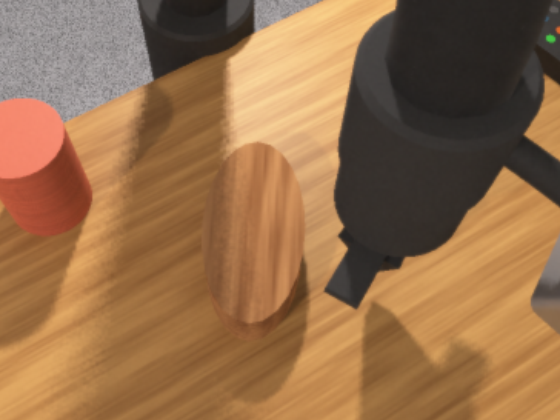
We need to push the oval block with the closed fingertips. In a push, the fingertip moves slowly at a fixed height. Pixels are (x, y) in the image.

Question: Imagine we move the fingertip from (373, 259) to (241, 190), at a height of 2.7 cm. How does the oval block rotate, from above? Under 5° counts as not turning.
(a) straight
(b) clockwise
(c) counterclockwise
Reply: c
